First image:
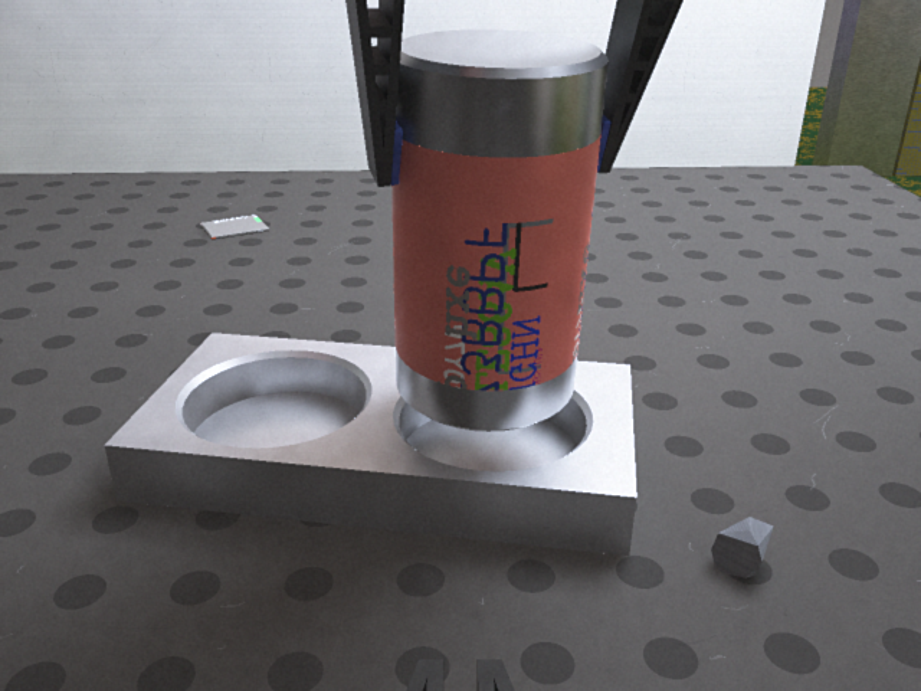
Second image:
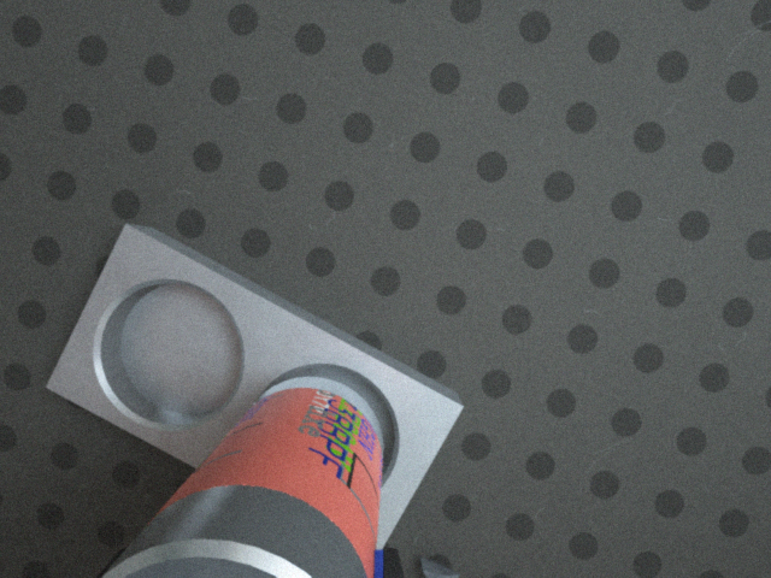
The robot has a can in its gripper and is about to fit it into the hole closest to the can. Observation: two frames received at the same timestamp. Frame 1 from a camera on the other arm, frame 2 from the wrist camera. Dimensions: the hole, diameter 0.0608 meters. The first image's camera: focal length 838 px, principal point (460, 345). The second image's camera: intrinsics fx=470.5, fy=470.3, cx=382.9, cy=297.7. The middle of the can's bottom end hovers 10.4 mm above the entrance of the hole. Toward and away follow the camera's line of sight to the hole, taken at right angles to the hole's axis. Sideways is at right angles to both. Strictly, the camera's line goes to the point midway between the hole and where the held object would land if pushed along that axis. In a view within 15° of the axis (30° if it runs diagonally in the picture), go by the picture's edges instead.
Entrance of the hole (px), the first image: (492, 412)
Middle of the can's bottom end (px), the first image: (484, 383)
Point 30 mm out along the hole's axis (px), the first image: (494, 329)
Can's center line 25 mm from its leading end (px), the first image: (487, 314)
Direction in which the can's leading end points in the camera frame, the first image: [-0.02, 0.87, 0.50]
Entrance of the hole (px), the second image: (322, 439)
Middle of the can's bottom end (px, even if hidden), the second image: (312, 444)
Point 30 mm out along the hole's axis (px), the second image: (309, 470)
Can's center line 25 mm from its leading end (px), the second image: (299, 475)
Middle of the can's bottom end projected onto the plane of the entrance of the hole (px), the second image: (317, 434)
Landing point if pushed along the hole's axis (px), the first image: (484, 411)
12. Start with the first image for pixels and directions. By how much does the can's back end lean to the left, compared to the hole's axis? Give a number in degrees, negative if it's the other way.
-1
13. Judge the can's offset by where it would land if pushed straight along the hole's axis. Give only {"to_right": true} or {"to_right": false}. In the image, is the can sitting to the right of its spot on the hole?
{"to_right": false}
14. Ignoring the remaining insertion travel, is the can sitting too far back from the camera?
Yes.
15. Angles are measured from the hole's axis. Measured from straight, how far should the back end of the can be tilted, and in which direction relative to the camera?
3°, away from the camera
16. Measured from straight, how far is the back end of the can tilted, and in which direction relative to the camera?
3°, toward the camera
